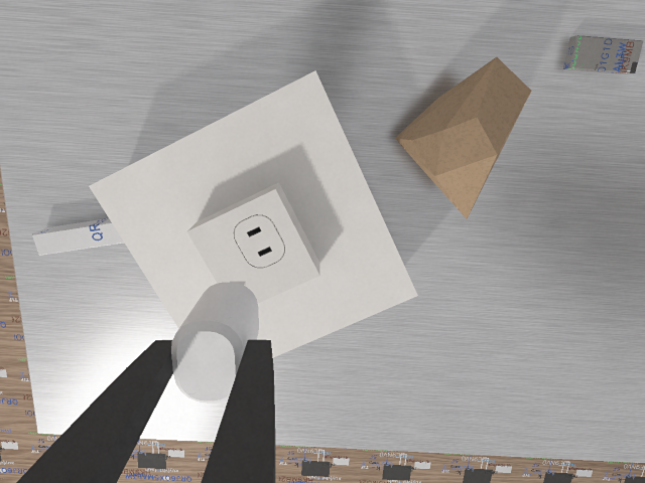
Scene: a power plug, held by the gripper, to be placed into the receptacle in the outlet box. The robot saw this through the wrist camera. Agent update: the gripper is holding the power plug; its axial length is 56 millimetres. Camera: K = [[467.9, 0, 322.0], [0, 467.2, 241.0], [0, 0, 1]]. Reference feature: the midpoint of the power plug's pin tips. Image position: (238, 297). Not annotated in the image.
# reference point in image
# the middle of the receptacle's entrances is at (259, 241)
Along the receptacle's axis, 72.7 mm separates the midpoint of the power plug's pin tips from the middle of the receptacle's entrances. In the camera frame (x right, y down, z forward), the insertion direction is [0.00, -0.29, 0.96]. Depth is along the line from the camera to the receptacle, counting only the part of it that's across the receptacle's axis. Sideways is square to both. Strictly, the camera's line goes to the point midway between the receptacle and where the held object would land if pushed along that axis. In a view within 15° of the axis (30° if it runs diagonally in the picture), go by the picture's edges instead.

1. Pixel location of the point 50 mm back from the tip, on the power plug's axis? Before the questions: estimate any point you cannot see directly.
(210, 357)
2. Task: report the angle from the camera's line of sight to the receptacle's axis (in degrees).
19°
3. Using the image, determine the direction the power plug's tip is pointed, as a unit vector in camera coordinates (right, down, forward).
[0.00, -0.25, 0.97]
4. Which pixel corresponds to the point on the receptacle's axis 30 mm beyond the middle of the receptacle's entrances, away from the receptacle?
(251, 259)
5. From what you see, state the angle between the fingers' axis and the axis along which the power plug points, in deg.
2°
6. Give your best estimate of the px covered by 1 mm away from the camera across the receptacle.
1.7
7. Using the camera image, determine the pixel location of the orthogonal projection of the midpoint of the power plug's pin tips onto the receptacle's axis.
(236, 293)
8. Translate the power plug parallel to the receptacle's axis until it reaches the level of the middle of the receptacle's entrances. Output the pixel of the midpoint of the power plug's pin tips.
(261, 244)
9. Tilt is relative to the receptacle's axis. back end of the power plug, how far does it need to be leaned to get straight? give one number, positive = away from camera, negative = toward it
+2°
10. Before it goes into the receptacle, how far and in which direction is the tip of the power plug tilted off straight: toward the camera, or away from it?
2° away from the camera
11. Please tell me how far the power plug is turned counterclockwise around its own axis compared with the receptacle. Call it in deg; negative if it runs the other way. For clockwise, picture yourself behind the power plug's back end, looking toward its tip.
-26
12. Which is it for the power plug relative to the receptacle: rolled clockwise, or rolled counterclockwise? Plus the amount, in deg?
Clockwise, 26°
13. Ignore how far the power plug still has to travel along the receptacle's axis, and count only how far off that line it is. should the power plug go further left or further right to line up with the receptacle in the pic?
further left
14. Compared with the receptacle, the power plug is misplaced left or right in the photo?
Right
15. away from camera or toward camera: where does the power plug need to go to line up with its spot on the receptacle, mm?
toward camera, 1.1 mm
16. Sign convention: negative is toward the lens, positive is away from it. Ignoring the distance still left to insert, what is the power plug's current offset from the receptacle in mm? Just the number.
1.1
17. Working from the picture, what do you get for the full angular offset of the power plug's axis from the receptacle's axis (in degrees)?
2°
